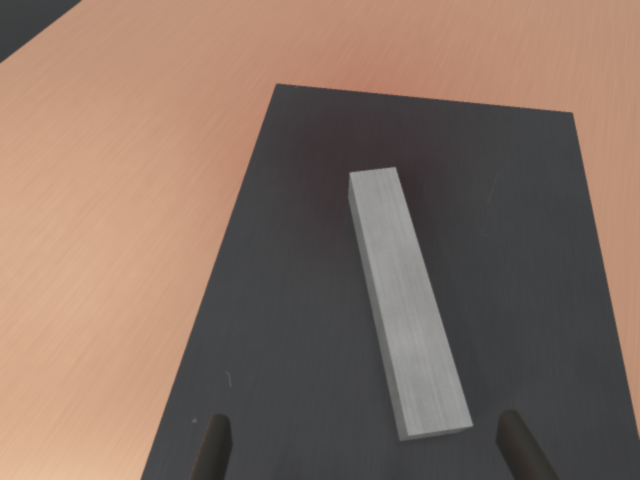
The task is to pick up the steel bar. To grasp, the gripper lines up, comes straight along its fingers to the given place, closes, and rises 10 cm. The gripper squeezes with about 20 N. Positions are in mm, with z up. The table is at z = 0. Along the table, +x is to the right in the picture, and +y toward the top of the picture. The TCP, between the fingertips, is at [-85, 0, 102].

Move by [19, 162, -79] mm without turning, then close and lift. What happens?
It swings in the fingers, since they grip too far from its center of mass.

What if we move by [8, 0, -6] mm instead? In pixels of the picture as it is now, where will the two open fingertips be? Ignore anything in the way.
[263, 434] and [518, 430]

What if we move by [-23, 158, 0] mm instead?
[221, 73] and [376, 69]

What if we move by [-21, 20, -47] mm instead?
[210, 391] and [394, 388]

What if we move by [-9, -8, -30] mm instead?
[221, 467] and [444, 464]
